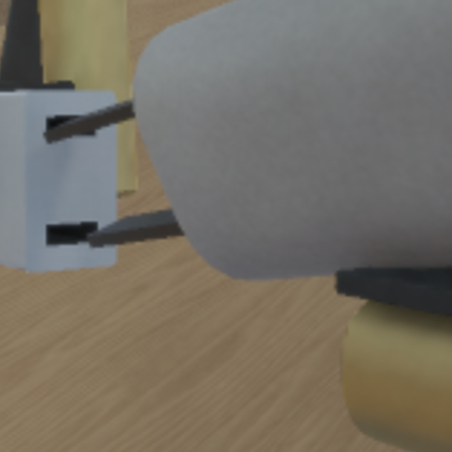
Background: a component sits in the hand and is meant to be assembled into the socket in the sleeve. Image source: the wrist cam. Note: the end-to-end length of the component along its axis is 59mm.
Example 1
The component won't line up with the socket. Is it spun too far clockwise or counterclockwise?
It's spun 18° too far counterclockwise.

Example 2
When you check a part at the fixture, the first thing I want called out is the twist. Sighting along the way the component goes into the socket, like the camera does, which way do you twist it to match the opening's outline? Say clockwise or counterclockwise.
clockwise

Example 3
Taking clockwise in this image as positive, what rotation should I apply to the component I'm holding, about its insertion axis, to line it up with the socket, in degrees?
+18°

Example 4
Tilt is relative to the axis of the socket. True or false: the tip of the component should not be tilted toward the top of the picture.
False

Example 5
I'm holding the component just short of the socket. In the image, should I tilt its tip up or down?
Up

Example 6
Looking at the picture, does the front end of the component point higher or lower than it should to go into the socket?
lower
